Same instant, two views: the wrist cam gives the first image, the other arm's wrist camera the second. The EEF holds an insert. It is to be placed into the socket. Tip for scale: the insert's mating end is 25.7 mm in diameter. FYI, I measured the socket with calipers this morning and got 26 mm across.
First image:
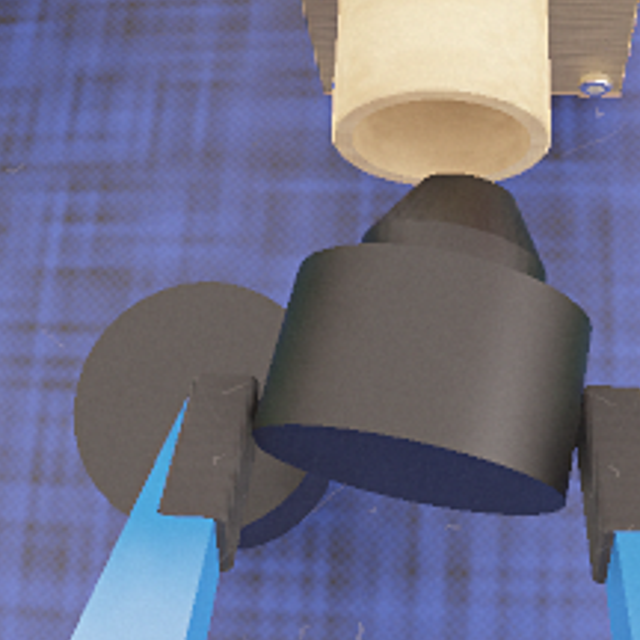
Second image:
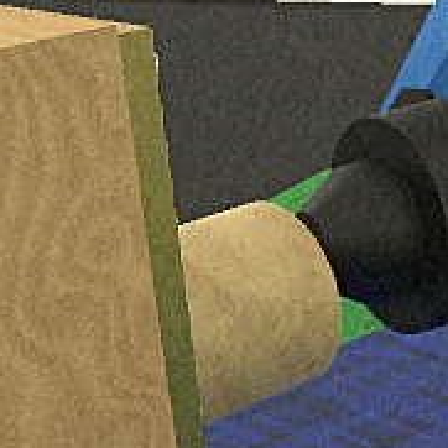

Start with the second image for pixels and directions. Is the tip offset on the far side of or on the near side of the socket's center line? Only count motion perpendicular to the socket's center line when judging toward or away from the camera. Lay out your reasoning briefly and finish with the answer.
The second image: tip at x=309, y=249, socket at x=281, y=291
The first image: tip at x=467, y=195, socket at x=441, y=142
Let g be the gap along the axis, d the offset away from the second image's camera, and s the offset downward in the second image
s ≈ -5.2 mm
In the second image it looks 7.3 mm out along the axis: 0.81 g - 0.58 d - 0.01 s = 7.3
In the first image it looks 3.8 mm across the axis (right is positive): 0.93 d - 0.37 s = 3.8
Solving: g = 10.4 mm, d = 2.0 mm
So: Far side
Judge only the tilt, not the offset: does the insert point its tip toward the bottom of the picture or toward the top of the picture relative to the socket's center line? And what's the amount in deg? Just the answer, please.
4° up
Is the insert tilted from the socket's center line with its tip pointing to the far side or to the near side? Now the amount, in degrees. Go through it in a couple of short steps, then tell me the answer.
Tip at x=309, y=249
20 mm back along its center line: x=401, y=224
If it were straight, that would be at x=389, y=221
The difference has a component of 11.8 px to the near side
At about 3.54 px/mm, that's 11.8 / 3.54 = 3.3 mm
Its back end leans asin(3.3 / 20) = 9° that way, so its tip points to the far side
So: 9° to the far side
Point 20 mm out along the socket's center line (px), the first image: x=438, y=270
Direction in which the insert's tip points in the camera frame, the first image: [0.22, -0.93, 0.28]
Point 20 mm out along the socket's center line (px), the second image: x=365, y=260
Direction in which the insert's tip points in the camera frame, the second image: [-0.85, 0.32, -0.43]
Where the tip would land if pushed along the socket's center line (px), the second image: x=265, y=265
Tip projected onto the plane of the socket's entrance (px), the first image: x=468, y=129
